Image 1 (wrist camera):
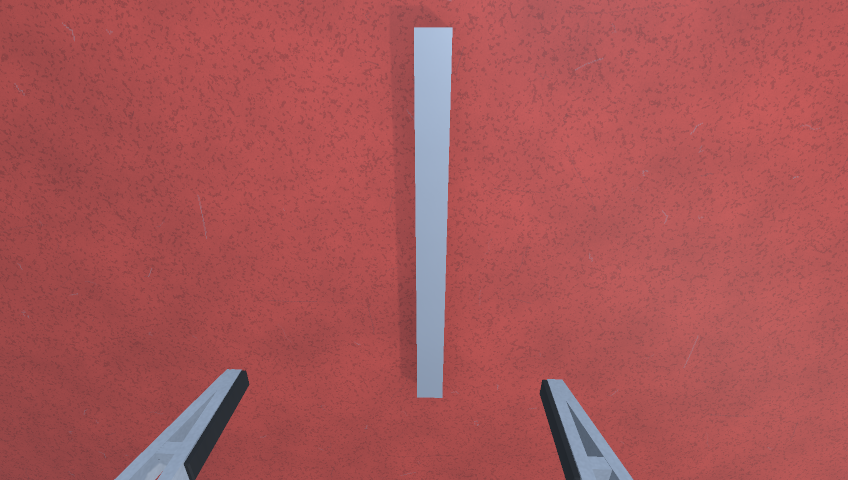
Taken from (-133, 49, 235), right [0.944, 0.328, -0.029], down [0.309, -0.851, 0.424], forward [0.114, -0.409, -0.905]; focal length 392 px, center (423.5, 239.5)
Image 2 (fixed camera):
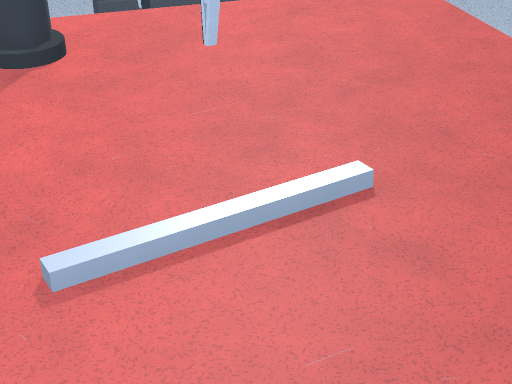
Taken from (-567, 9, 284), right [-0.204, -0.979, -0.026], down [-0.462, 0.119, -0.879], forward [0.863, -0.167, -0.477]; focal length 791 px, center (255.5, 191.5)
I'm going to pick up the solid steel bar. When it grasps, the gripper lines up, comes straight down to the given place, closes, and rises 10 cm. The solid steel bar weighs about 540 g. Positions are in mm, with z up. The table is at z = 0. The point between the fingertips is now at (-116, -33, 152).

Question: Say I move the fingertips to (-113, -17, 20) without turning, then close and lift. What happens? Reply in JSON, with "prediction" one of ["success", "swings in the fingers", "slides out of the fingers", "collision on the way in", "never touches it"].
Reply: {"prediction": "never touches it"}

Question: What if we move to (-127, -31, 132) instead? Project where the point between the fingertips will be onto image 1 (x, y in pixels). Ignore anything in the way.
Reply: (369, 321)

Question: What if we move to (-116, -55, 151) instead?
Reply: (373, 428)
